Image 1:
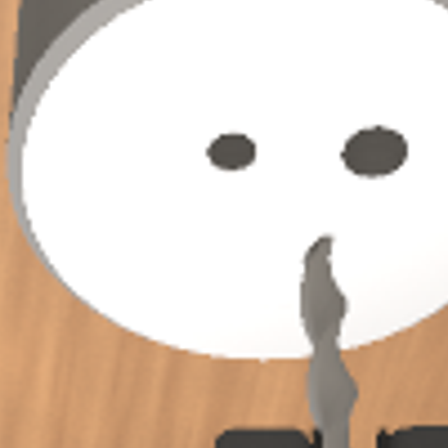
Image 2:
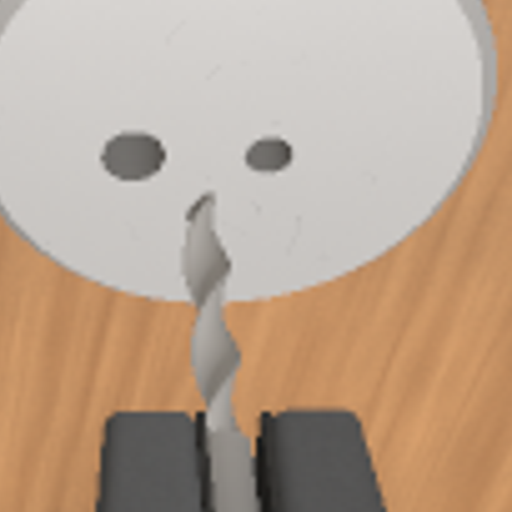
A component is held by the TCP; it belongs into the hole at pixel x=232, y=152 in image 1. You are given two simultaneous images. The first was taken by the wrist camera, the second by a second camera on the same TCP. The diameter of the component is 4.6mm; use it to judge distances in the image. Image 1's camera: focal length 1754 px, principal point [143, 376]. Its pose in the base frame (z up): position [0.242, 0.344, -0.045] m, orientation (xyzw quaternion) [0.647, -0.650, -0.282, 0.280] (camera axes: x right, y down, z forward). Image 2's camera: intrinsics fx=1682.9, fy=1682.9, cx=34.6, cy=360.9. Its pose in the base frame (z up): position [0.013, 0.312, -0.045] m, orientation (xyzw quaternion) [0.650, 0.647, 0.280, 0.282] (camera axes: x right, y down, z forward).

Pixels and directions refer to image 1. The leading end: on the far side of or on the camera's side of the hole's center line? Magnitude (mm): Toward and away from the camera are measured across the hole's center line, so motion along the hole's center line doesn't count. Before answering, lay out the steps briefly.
Image 1: leading end at [318, 250], hole at [232, 152]
Image 2: leading end at [201, 207], hole at [269, 156]
Let g be the gap along the axis, d the offset away from image 1's camera, and s the offset to the right in image 1
s ≈ 7.7 mm
In image 1 it looks 10.0 mm out along the axis: 0.64 g + 0.77 d - 0.03 s = 10.0
In image 2 it looks 3.9 mm out along the axis: 0.65 g - 0.76 d - 0.08 s = 3.9
Solving: g = 11.4 mm, d = 3.8 mm
Answer: Far side, 3.8 mm
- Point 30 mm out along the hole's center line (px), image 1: [243, 368]
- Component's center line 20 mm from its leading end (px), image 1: [332, 395]
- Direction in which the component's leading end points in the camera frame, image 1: [0.01, -0.70, 0.72]
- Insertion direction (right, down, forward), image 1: [0.00, -0.73, 0.68]
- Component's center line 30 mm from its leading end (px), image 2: [224, 445]
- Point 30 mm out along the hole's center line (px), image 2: [299, 364]
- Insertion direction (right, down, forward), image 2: [0.00, -0.73, 0.68]
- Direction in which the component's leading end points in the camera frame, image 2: [0.00, -0.76, 0.65]
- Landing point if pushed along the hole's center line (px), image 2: [194, 135]
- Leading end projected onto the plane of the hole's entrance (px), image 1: [310, 174]
